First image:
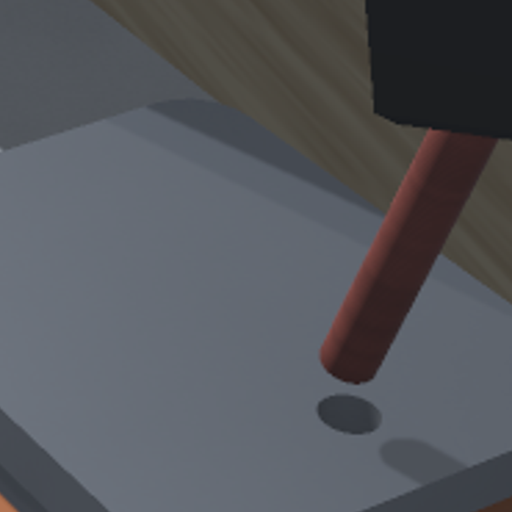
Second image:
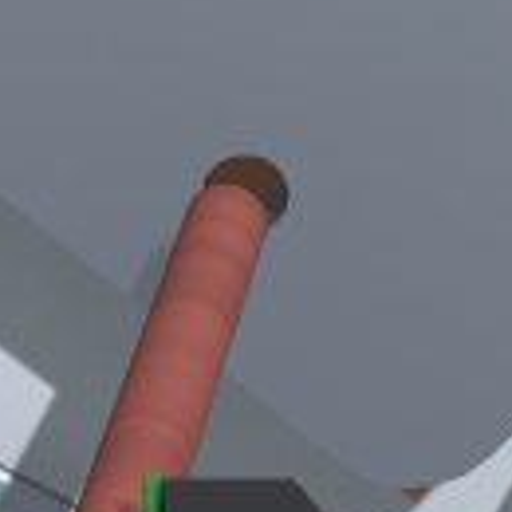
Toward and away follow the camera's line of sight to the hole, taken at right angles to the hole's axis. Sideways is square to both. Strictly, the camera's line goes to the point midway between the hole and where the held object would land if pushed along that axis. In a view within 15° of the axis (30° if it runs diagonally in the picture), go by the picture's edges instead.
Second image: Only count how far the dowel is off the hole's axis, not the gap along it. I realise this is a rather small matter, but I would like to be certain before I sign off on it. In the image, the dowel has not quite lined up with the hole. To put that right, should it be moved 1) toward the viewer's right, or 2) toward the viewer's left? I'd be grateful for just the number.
1

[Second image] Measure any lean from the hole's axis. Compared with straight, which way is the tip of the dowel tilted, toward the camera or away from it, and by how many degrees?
Toward the camera, 11°

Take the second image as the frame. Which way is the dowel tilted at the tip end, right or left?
Right

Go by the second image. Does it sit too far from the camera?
No.
